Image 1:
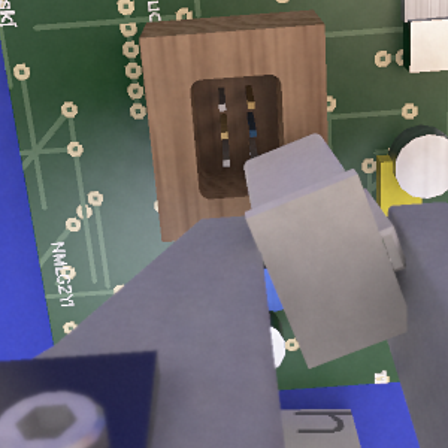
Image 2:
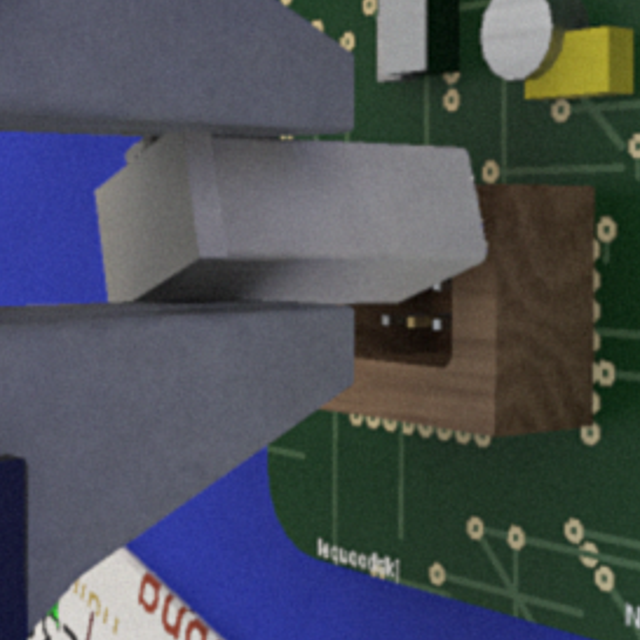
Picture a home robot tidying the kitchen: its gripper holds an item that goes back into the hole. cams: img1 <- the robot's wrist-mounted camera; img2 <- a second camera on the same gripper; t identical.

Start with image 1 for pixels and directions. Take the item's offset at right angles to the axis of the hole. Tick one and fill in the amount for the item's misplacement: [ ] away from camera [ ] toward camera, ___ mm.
Away from camera, 7.1 mm
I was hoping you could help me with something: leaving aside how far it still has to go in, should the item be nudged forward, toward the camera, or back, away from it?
forward
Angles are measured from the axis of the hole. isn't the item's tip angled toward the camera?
no
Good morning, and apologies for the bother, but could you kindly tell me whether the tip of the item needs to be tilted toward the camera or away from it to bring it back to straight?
Toward
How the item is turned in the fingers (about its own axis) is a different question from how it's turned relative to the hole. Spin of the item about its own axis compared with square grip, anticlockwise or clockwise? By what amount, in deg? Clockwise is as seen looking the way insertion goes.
18° anticlockwise
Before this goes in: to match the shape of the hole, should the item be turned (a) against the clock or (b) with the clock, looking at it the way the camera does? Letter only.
b
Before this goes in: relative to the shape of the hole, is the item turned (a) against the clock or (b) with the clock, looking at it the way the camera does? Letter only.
a
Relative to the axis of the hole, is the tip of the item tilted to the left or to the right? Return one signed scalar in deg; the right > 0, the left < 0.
-1
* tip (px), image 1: (301, 199)
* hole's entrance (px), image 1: (239, 138)
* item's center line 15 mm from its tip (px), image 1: (318, 242)
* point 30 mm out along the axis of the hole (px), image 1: (251, 254)
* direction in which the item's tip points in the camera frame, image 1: [-0.02, -0.31, 0.95]
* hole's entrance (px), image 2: (396, 303)
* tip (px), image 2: (431, 227)
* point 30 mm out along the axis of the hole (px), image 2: (55, 315)
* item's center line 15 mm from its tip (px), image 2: (256, 224)
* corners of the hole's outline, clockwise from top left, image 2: (344, 243), (452, 245), (452, 369), (344, 357)
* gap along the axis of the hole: 2.2 mm
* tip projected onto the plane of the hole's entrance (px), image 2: (452, 227)
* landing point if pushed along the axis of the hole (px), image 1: (299, 192)
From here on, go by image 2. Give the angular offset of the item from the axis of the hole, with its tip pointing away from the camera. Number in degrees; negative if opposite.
-5
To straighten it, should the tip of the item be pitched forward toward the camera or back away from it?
The tip should be pitched back away from the camera.
